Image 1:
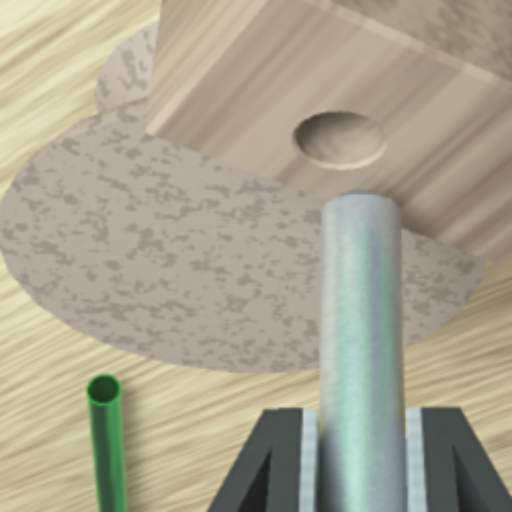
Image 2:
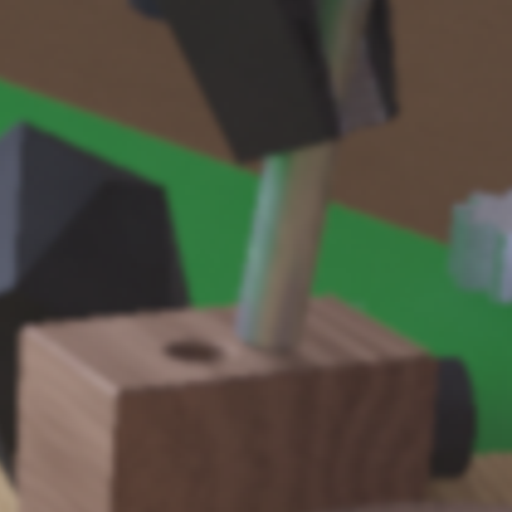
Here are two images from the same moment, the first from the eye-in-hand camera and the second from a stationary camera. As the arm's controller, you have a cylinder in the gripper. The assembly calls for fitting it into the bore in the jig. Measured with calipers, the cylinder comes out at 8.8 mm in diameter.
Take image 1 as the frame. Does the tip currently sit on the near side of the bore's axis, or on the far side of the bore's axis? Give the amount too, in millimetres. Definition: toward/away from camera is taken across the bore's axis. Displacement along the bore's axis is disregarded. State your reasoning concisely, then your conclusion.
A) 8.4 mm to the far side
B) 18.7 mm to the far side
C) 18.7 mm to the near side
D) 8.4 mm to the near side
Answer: Image 1: tip at (361, 202), bore at (339, 141)
Image 2: tip at (266, 345), bore at (200, 351)
Let g be the gap along the axis, d the offset away from image 1's camera, and s the offset to the right in image 1
s ≈ 2.5 mm
In image 1 it looks 6.7 mm out along the axis: 0.79 g + 0.61 d - 0.01 s = 6.7
In image 2 it looks 1.3 mm out along the axis: 0.95 g - 0.16 d + 0.27 s = 1.3
Solving: g = 2.1 mm, d = 8.4 mm
Final answer: A

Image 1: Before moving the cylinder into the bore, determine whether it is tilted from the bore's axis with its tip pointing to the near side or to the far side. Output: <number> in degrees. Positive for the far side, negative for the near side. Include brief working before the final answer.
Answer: Tip at (361, 202)
30 mm back along its center line: (362, 470)
If it were straight, that would be at (357, 457)
The difference has a component of 15.3 px to the far side
At about 4.3 px/mm, that's 15.3 / 4.3 = 3.6 mm
Its rear end leans asin(3.6 / 30) = 7° that way, so its tip points to the near side
Final answer: -7

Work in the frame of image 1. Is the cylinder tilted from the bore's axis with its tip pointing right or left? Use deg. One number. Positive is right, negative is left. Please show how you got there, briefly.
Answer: Tip at (361, 202)
30 mm back along its center line: (362, 470)
If it were straight, that would be at (357, 457)
The difference has a component of 6.1 px right
At about 10.24 px/mm, that's 6.1 / 10.24 = 0.6 mm
Its rear end leans asin(0.6 / 30) = 1° that way, so its tip points left
Final answer: -1
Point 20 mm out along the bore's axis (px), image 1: (334, 304)
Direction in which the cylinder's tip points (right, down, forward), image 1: [-0.02, -0.87, 0.50]
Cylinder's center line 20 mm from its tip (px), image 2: (294, 198)
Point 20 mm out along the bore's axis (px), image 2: (209, 201)
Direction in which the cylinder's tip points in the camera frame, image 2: [-0.16, 0.89, 0.43]
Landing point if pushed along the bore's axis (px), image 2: (265, 360)
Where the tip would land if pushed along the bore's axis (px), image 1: (361, 187)
